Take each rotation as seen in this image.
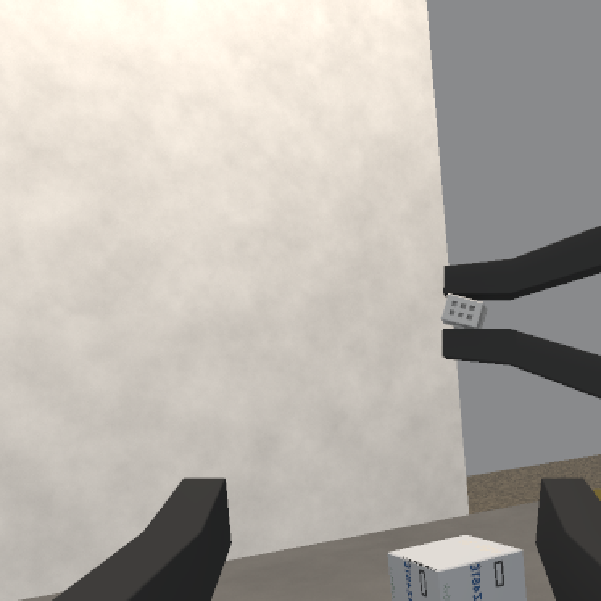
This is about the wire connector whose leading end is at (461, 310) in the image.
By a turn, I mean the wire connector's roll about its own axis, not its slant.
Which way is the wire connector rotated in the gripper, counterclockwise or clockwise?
clockwise
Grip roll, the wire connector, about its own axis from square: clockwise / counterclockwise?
clockwise
